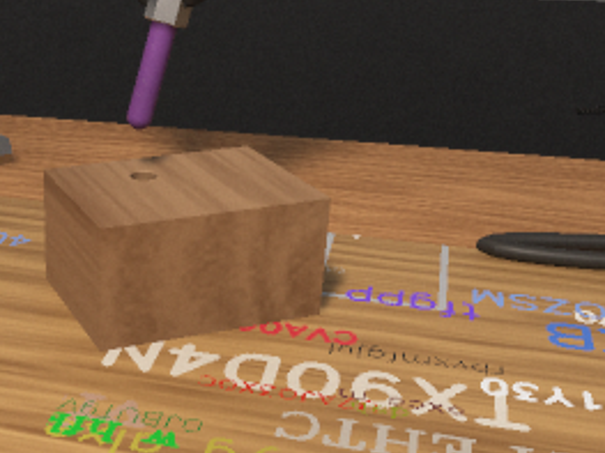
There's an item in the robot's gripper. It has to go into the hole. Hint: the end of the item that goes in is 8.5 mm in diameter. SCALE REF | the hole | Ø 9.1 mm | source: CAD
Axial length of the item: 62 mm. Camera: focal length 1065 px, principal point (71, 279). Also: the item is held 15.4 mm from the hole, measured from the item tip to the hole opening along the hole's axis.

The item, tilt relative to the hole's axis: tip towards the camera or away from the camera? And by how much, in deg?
9 degrees towards

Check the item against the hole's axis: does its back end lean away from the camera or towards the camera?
away

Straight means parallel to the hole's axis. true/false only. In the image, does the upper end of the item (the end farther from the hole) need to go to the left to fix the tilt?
true

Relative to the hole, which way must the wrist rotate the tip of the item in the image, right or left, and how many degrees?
Right, 14 degrees

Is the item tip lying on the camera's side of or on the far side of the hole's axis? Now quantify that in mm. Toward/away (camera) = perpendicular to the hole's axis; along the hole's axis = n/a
Unclear from this view: probably between 2.0 mm to the camera's side and 9.0 mm to the far side. A closer look or another angle would help.

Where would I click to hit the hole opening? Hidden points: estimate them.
(143, 175)

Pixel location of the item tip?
(136, 129)

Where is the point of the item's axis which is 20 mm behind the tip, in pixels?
(152, 70)

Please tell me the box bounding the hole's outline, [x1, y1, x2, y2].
[130, 171, 157, 179]

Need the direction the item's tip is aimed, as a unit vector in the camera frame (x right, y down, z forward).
[-0.24, 0.93, 0.28]

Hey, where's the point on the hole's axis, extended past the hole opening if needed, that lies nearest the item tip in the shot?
(144, 131)

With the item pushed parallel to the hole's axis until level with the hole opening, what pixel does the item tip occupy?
(135, 172)

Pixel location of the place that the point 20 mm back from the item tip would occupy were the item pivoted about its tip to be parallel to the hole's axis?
(137, 69)
